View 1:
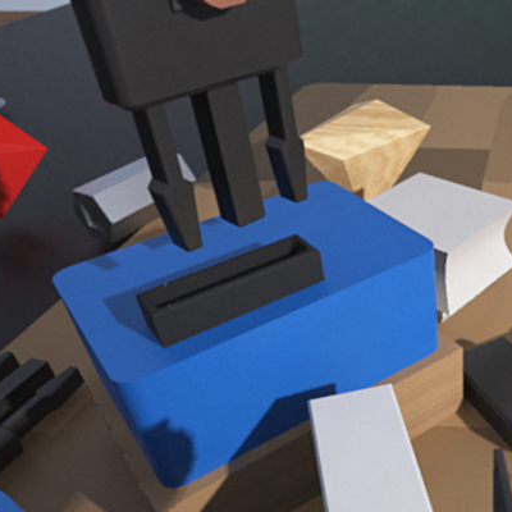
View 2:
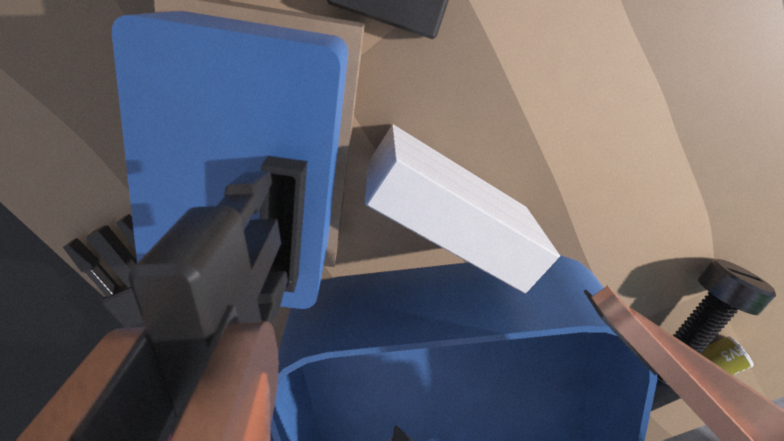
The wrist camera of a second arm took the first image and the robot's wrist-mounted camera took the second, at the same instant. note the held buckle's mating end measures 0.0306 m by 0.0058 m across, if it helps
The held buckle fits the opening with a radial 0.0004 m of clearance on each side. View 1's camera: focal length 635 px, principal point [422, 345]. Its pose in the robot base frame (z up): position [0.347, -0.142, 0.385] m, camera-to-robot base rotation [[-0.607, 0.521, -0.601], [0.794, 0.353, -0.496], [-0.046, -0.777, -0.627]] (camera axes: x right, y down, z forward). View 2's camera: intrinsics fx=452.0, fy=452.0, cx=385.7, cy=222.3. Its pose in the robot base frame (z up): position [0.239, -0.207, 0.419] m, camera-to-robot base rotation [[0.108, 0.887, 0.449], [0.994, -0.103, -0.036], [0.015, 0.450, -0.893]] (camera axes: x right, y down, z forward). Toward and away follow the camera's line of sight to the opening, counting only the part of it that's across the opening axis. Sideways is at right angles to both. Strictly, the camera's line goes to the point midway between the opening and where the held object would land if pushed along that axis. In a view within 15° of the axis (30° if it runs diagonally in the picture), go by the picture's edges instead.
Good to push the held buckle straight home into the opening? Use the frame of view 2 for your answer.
Not yet. Twist the held buckle 11° clockwise, as seen from its tail end. Shift the held buckle 3 mm right and 5 mm away from the camera. Then guide it straight in.

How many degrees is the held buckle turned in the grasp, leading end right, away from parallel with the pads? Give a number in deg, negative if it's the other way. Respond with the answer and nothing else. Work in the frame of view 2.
1

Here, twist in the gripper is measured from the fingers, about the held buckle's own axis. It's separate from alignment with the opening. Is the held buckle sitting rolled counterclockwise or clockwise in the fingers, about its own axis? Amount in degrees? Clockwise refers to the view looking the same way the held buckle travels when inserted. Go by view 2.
0°

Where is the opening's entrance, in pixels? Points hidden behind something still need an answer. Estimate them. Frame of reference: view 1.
[230, 270]

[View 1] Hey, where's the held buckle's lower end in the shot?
[244, 219]

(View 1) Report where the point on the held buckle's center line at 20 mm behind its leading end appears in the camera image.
[219, 112]

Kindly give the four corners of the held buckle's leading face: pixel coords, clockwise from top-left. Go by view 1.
[171, 243], [290, 190], [309, 198], [189, 252]

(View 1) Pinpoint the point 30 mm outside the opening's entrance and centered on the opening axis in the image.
[187, 114]

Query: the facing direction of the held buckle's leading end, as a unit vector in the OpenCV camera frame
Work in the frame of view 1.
[0.04, 0.79, 0.61]

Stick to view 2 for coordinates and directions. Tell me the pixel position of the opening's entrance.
[278, 234]

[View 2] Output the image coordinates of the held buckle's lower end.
[266, 230]

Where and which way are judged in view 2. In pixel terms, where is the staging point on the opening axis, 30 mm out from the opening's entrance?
[246, 310]

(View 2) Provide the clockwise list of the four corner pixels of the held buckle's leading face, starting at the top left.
[242, 172], [270, 171], [287, 282], [263, 283]

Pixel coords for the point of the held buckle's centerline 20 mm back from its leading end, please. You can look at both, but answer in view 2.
[241, 279]

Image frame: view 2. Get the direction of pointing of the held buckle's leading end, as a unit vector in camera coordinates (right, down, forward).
[-0.01, -0.43, 0.90]

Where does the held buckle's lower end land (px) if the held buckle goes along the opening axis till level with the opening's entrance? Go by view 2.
[274, 213]

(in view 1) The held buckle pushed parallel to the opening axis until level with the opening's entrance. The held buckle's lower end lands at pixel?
[253, 258]

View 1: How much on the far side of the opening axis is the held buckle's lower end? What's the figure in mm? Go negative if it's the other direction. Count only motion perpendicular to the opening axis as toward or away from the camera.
3
